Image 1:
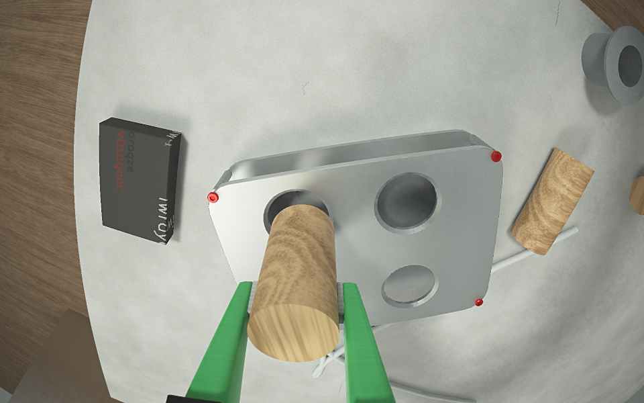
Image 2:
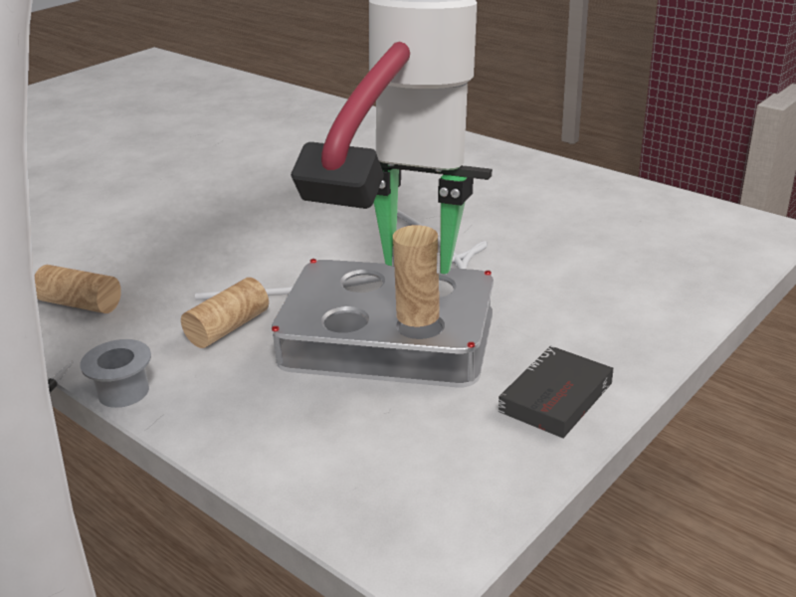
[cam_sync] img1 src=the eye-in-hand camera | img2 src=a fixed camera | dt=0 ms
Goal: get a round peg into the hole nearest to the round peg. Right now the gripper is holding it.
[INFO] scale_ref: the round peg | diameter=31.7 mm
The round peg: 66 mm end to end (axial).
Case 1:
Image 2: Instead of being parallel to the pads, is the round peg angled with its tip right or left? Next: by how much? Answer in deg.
0 deg
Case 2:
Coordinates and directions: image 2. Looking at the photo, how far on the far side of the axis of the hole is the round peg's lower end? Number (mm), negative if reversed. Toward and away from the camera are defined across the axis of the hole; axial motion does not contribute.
3
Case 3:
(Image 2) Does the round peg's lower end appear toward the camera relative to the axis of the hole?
No
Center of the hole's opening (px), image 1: x=298, y=220
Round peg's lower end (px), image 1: x=302, y=232
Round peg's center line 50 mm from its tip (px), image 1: x=295, y=303
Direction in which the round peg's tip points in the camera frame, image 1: [0.00, -0.47, 0.88]
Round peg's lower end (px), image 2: x=417, y=314
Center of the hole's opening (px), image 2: x=420, y=325
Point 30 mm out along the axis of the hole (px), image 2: x=419, y=290
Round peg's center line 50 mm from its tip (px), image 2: x=416, y=255
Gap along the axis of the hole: 7 mm
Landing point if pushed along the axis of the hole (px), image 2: x=418, y=323
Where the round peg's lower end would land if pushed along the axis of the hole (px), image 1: x=303, y=224
